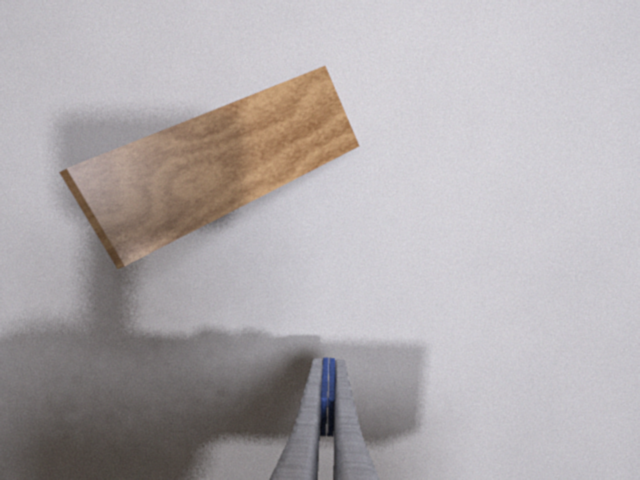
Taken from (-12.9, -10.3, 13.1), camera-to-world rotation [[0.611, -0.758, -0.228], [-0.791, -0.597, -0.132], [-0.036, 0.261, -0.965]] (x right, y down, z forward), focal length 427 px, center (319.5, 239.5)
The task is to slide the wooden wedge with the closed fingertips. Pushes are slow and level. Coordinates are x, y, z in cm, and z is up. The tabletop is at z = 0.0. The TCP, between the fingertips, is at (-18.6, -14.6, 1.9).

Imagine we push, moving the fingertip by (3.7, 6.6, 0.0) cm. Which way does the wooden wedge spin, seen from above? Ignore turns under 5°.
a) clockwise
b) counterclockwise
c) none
b

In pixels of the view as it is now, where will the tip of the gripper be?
(211, 131)

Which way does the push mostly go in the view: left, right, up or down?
up
